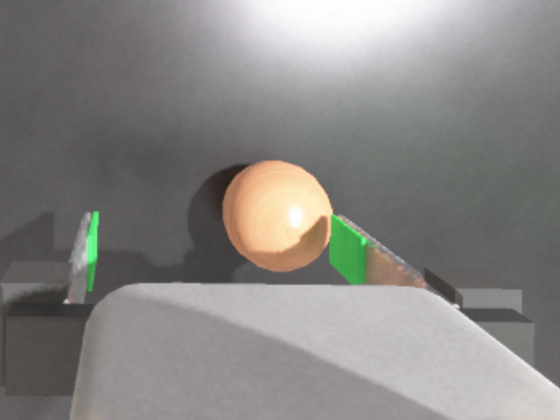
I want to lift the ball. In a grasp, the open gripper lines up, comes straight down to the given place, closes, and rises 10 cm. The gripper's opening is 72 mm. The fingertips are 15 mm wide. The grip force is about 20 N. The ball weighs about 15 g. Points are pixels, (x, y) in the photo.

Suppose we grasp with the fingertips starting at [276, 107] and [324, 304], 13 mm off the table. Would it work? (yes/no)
yes
